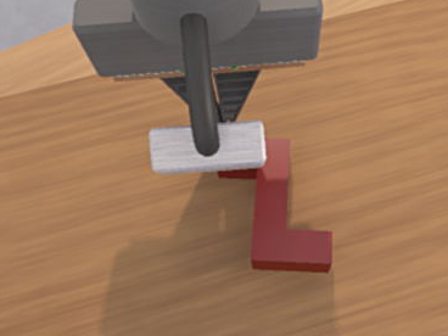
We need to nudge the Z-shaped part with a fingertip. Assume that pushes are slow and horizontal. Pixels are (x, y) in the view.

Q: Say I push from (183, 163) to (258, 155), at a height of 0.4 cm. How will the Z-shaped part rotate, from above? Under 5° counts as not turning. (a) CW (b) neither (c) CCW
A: a
